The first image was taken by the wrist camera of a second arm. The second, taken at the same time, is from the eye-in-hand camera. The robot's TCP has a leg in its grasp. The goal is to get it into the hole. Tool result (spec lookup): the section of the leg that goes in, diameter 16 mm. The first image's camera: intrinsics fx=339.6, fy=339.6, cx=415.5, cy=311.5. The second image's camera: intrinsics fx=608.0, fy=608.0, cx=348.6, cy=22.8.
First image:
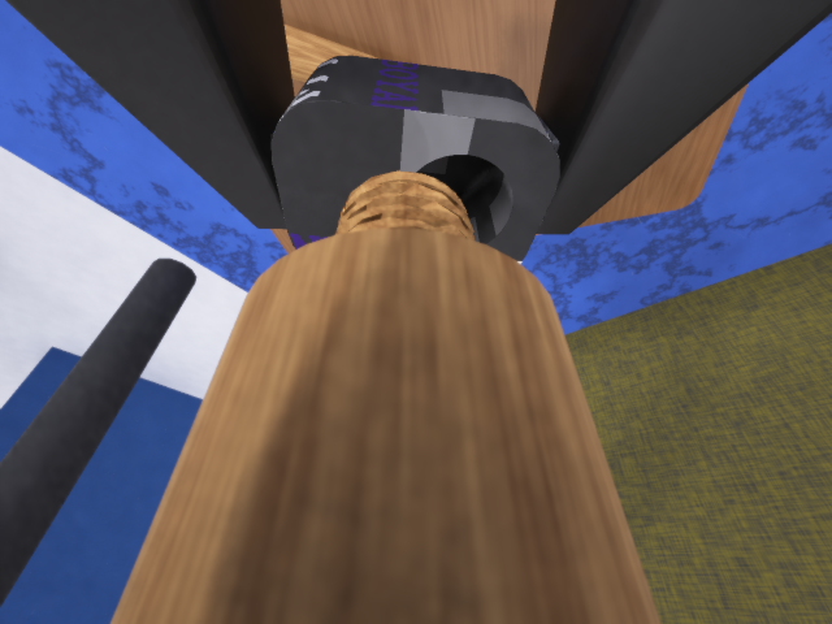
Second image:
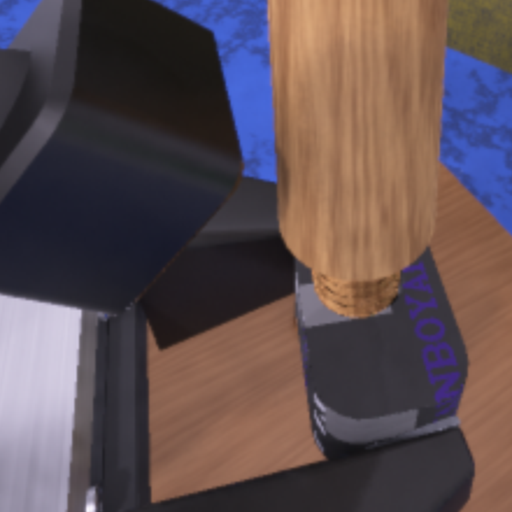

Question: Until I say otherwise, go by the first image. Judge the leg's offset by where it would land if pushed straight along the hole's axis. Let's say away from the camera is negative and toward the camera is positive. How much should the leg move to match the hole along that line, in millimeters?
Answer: -4.4 mm
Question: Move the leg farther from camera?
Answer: Yes
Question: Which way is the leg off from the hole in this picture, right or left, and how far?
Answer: Left, 6.9 mm
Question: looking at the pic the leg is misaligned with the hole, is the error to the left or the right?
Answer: to the left
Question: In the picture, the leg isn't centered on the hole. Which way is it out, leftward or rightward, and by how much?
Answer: Leftward, 6.9 mm
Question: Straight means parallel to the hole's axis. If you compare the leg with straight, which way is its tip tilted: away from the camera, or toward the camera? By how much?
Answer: Away from the camera, 2 degrees
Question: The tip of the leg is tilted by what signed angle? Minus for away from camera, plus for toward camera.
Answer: -2°
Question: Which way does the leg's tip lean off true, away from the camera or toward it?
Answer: Away
